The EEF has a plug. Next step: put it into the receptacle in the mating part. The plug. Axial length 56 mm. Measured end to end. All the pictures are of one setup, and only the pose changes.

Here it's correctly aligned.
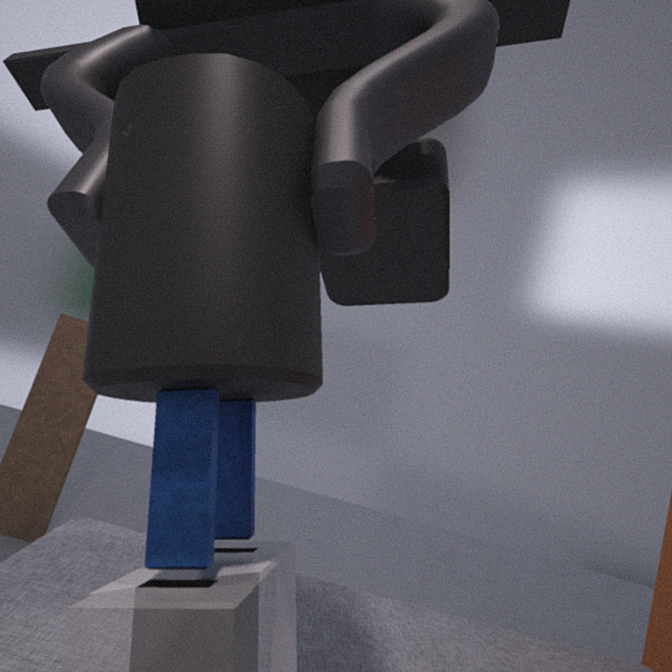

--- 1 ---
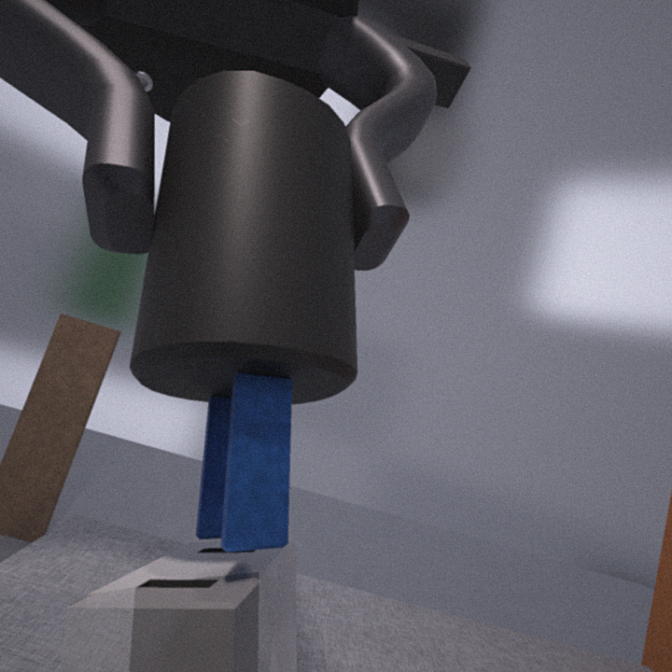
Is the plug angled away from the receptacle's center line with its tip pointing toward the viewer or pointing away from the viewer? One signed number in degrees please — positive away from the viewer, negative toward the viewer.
-5
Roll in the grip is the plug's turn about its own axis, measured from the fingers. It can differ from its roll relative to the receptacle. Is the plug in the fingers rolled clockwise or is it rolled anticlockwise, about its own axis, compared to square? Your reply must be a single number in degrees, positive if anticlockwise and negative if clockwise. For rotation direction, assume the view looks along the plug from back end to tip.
+6
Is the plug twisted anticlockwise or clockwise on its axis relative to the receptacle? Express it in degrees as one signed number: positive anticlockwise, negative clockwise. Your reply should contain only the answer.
+35
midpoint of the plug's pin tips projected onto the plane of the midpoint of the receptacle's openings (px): (236, 565)
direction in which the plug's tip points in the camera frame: [0.01, 0.94, -0.35]

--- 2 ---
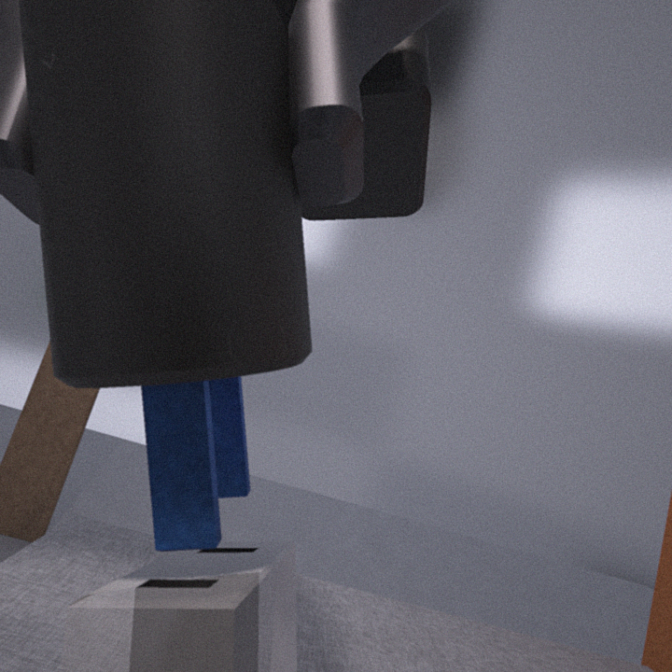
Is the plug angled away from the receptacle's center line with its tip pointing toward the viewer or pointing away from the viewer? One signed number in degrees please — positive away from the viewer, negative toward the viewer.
+15
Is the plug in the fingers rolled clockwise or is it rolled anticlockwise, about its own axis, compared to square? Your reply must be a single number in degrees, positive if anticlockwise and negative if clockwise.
0
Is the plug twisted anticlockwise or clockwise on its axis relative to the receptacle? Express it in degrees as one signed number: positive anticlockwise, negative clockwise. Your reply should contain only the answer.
+5
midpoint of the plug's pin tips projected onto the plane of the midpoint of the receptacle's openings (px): (208, 560)
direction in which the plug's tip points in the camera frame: [0.08, 1.00, 0.03]

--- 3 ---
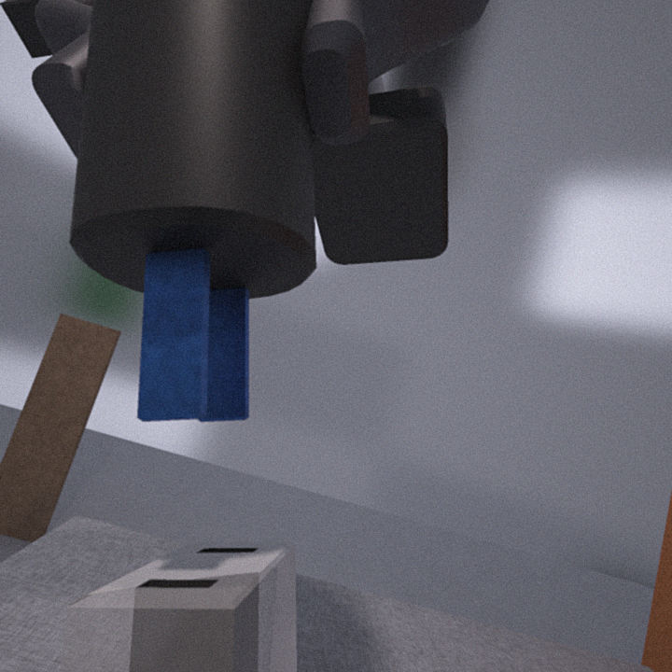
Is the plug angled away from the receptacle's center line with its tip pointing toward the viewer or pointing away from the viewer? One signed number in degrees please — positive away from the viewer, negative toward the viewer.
+2
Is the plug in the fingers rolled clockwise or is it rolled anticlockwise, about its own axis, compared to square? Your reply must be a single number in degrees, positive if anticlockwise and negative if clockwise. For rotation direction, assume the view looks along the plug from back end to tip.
0
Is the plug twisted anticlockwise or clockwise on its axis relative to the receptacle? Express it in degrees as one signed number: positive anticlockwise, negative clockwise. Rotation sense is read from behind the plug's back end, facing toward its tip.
0
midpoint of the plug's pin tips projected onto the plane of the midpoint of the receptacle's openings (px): (194, 575)
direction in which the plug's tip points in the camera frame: [0.04, 0.98, -0.21]

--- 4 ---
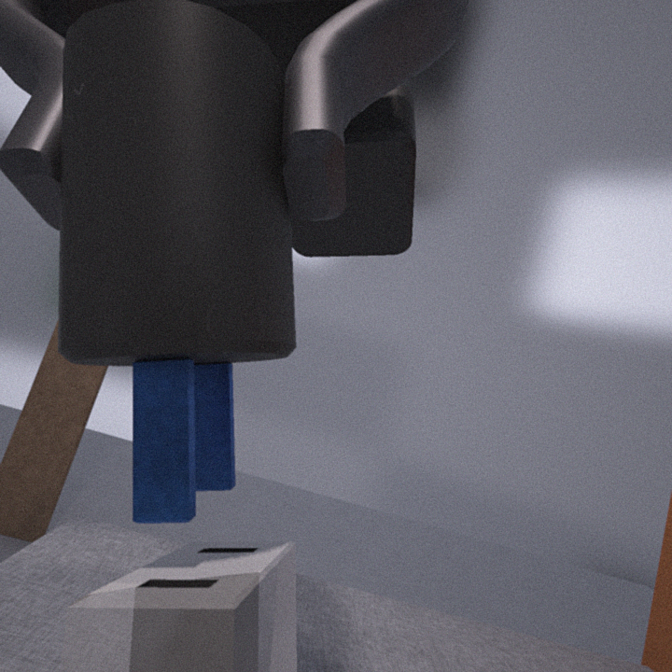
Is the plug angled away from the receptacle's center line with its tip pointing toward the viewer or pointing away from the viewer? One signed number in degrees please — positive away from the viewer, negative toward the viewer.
+8
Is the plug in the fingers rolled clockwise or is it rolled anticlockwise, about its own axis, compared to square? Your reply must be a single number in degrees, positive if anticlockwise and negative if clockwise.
-4
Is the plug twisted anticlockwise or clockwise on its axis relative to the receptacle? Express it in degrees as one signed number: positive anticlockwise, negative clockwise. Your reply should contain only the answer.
+1
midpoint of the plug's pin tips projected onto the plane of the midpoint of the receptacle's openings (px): (188, 557)
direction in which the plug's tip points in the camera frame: [0.05, 0.99, -0.10]

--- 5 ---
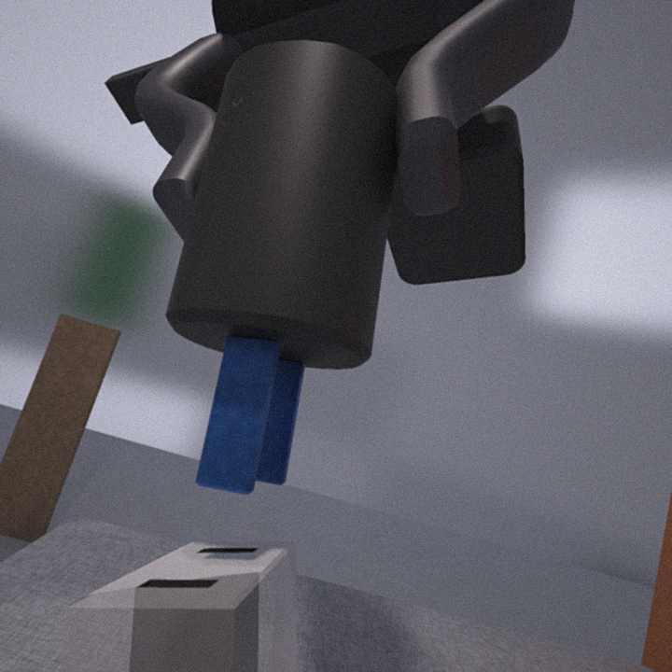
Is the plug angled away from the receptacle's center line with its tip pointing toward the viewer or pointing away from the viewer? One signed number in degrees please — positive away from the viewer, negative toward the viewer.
+3
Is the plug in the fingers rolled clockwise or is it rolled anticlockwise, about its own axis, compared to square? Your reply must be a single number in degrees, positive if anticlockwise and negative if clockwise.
+7
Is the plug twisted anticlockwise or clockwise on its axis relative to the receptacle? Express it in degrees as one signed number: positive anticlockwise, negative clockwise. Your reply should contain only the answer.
-2
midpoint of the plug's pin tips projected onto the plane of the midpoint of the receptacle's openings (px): (243, 554)
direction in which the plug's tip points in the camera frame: [-0.15, 0.96, -0.23]

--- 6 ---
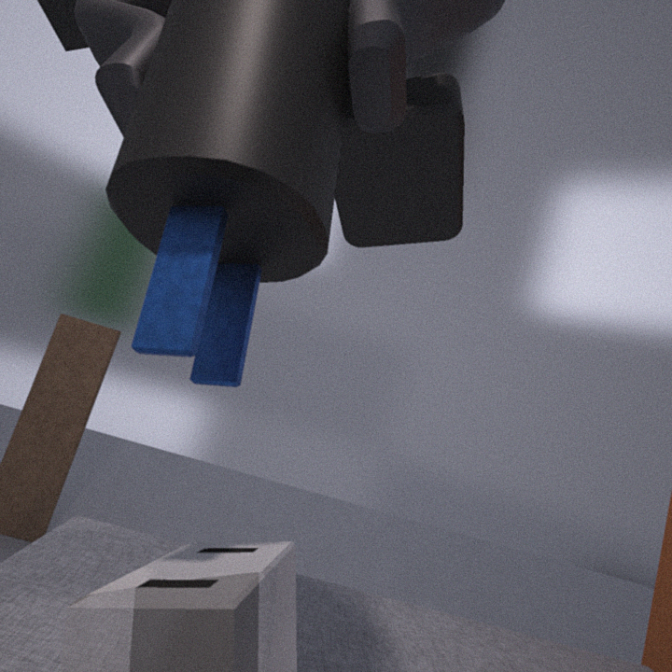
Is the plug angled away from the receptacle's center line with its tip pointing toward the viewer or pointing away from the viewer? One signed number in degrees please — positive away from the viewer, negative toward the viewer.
-3
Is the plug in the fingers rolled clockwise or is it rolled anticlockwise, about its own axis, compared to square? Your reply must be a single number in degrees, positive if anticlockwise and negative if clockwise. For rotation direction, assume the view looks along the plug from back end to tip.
0
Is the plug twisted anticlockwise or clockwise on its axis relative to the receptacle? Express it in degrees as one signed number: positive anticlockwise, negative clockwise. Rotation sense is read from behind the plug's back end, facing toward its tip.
-1
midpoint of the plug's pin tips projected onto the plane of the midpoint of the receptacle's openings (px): (181, 576)
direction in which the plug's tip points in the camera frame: [-0.10, 0.94, -0.34]
